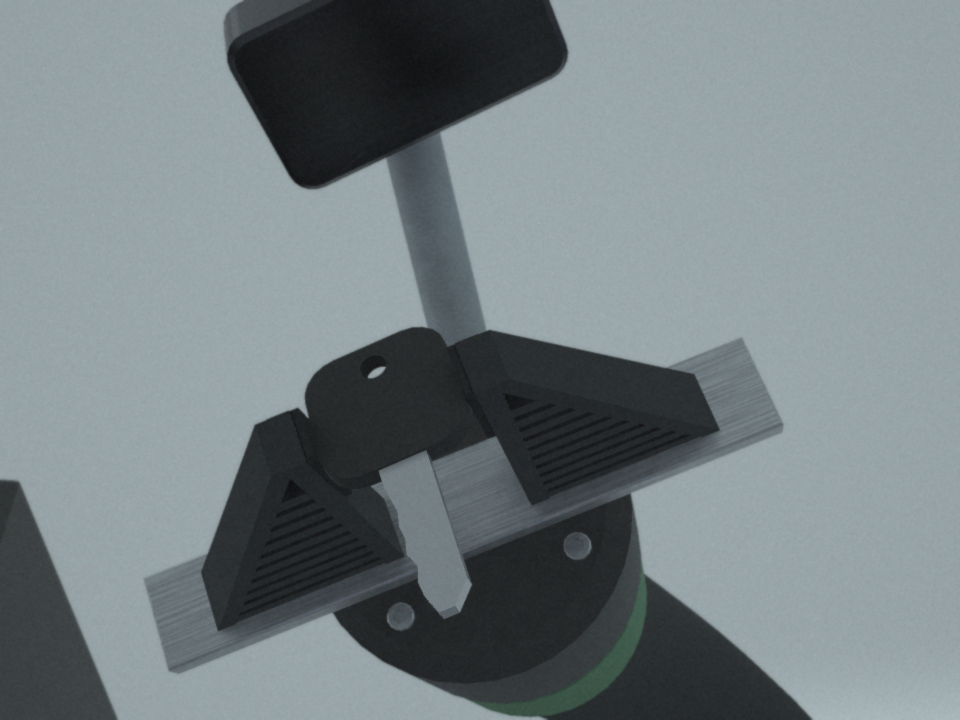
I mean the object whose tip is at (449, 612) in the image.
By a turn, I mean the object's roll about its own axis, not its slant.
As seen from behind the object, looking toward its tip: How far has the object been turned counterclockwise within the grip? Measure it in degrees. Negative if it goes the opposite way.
-2
